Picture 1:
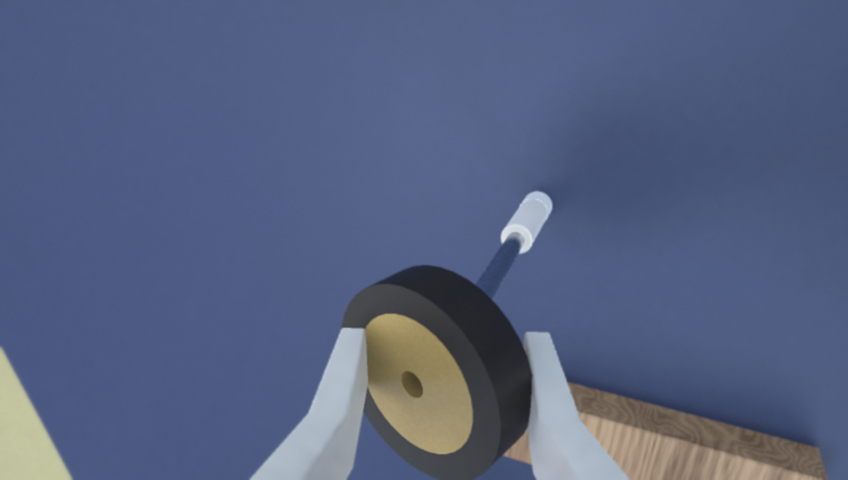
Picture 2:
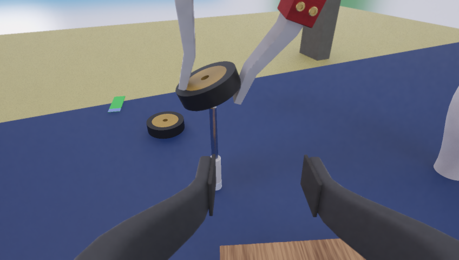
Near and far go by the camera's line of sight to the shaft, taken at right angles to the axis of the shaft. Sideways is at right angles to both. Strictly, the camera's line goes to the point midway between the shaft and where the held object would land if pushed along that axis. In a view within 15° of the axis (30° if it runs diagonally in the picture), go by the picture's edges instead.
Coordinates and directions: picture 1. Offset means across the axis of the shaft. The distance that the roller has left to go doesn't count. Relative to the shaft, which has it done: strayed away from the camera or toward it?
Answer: away

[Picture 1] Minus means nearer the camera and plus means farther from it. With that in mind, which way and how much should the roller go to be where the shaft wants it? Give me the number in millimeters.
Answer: -4 mm

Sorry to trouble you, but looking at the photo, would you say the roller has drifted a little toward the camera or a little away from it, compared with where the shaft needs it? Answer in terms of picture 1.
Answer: away

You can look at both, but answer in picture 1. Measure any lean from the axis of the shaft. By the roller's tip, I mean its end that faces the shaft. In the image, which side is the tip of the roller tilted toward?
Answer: Right

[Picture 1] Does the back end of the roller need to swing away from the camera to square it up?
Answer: No

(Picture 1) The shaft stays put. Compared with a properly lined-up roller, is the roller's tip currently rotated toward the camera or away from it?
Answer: The tip is rotated 9° toward the camera.

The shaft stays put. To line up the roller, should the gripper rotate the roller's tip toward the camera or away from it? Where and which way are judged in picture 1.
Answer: Rotate the tip 9° away from the camera.
